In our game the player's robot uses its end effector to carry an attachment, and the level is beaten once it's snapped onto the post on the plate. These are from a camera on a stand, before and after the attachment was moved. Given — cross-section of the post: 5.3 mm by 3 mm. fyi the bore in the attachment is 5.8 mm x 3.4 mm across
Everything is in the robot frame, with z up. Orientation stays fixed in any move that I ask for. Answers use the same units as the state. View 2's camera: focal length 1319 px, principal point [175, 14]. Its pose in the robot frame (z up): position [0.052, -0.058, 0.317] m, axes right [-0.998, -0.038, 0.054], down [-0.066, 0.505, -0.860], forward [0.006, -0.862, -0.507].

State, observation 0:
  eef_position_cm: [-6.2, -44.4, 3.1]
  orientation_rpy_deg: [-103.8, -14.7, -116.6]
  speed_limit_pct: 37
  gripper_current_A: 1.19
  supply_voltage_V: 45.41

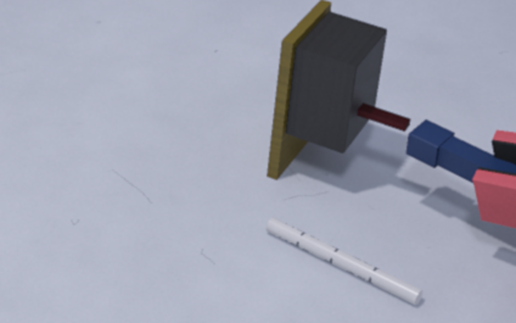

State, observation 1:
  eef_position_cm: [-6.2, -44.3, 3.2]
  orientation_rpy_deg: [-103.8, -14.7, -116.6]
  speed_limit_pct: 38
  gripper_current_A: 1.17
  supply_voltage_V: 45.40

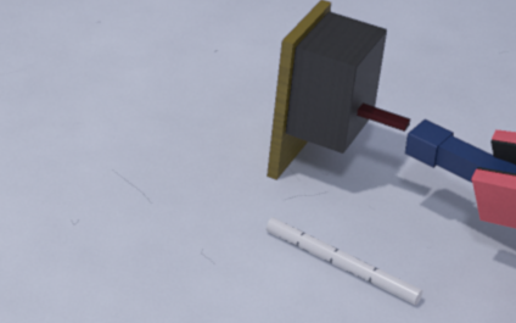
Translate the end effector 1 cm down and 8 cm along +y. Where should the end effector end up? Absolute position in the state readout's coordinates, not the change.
[-6.2, -36.3, 2.2]
